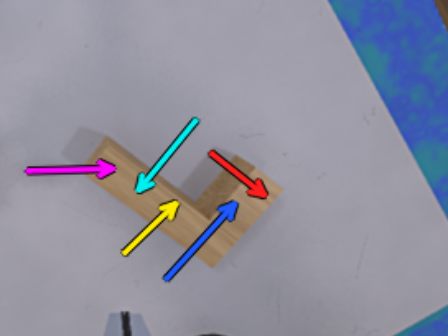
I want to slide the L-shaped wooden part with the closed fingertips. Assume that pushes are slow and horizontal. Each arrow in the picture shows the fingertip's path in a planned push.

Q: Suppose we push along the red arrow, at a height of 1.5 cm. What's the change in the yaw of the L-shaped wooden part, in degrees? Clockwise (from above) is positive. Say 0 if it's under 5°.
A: 33
